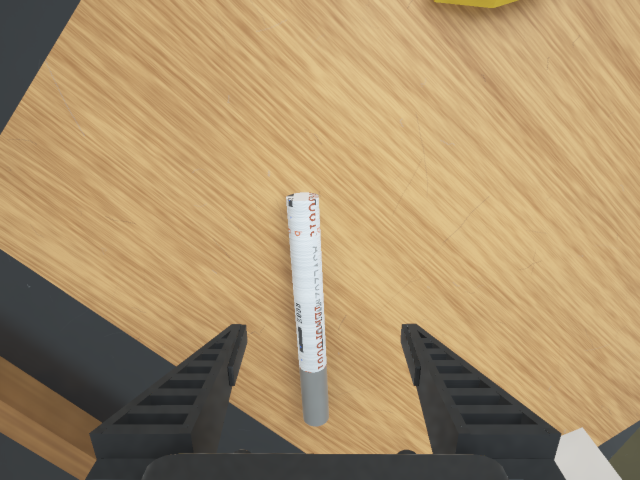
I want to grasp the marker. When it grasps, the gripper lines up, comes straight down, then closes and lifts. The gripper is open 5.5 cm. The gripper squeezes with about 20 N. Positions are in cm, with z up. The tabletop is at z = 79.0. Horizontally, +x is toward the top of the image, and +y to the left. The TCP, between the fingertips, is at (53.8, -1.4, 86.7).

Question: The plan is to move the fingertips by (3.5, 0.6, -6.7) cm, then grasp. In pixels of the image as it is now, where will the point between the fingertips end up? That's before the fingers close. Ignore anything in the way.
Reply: (310, 190)

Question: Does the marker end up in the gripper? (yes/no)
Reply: no

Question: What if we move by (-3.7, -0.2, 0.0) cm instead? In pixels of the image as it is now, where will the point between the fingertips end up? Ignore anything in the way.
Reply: (329, 412)

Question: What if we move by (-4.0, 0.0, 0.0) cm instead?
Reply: (323, 418)
